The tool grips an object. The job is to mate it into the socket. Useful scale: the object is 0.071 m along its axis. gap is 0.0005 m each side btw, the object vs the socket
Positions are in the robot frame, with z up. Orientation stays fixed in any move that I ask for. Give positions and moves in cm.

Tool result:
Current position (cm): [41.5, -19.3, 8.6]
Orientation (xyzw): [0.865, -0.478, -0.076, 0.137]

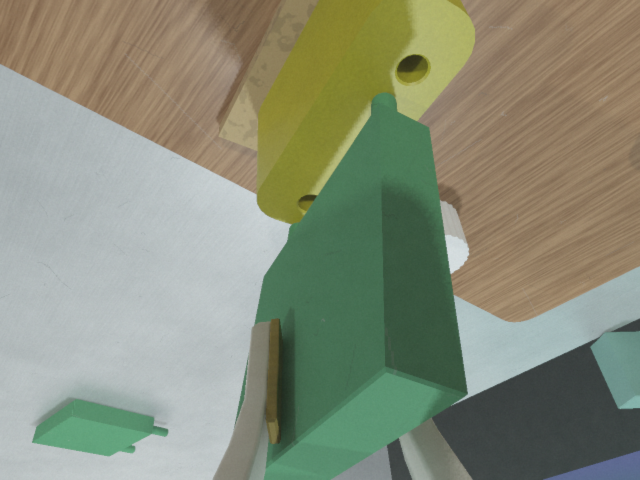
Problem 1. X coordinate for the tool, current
41.5

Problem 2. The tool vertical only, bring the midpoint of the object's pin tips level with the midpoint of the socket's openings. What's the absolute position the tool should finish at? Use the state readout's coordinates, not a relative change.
[41.5, -19.3, 8.5]
